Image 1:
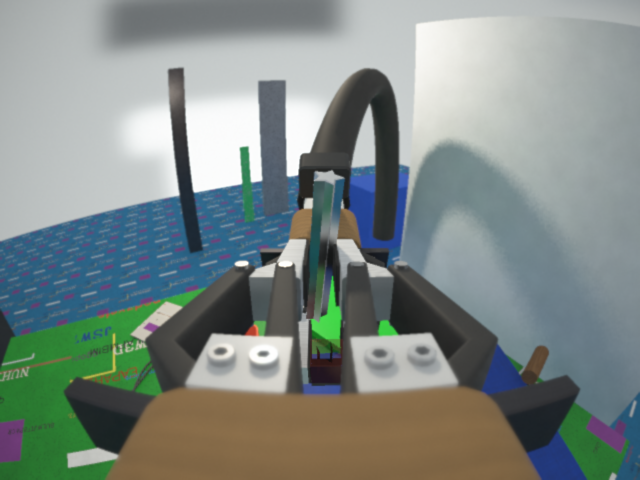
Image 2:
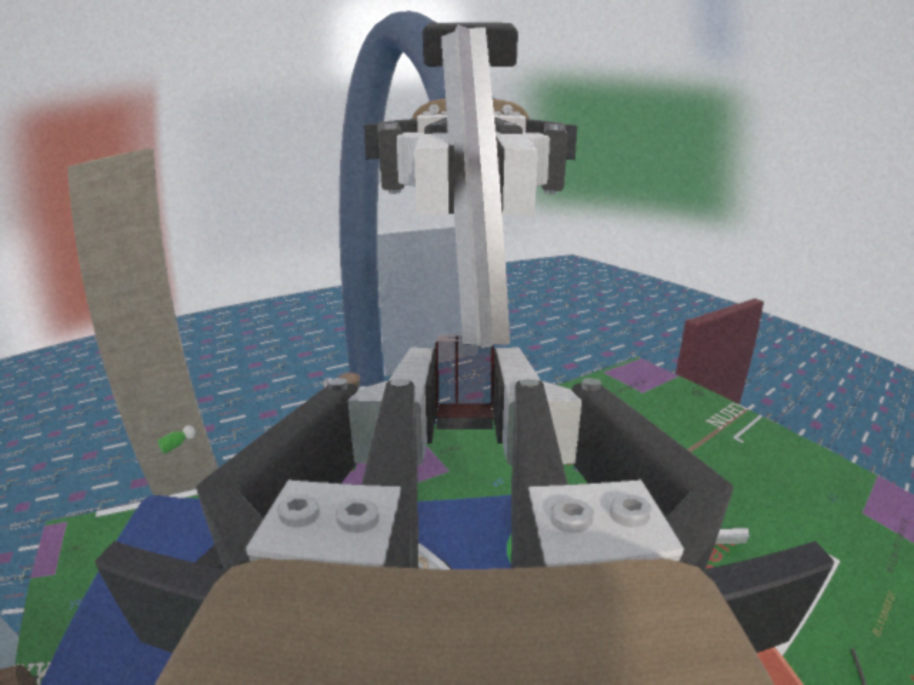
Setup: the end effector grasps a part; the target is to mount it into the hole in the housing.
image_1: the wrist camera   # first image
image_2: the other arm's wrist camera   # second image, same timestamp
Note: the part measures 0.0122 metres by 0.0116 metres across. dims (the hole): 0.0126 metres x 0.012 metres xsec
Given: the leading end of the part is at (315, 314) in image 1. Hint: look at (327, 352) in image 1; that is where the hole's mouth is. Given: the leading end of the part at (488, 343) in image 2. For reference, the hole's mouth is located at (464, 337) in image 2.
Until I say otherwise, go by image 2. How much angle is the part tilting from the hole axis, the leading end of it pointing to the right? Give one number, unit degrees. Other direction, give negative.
+4
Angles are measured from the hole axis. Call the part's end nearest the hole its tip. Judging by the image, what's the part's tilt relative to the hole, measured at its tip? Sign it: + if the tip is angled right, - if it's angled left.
4°
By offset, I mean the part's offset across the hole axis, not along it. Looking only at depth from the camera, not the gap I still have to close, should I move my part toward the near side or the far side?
Toward the far side.
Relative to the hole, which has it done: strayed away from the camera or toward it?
toward
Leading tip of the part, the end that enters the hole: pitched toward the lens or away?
Away
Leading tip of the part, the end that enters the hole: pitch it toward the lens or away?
Toward the lens
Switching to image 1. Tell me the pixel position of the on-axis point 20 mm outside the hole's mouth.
(327, 331)
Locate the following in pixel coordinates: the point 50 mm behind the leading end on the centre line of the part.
(321, 245)
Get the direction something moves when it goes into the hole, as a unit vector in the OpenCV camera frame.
[-0.01, 0.76, 0.65]
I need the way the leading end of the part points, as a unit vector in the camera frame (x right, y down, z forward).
[-0.08, 0.78, 0.63]
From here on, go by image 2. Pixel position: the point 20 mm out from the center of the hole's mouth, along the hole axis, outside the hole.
(464, 272)
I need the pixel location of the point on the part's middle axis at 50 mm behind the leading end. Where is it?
(474, 148)
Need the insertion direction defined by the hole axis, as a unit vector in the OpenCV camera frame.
[0.00, 0.99, 0.13]
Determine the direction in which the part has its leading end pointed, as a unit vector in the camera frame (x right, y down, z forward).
[0.07, 0.98, 0.16]
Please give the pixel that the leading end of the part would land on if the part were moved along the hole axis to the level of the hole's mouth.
(488, 348)
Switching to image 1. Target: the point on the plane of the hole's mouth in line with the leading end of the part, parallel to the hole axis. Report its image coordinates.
(315, 315)
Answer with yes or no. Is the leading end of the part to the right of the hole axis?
no
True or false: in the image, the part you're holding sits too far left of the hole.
True
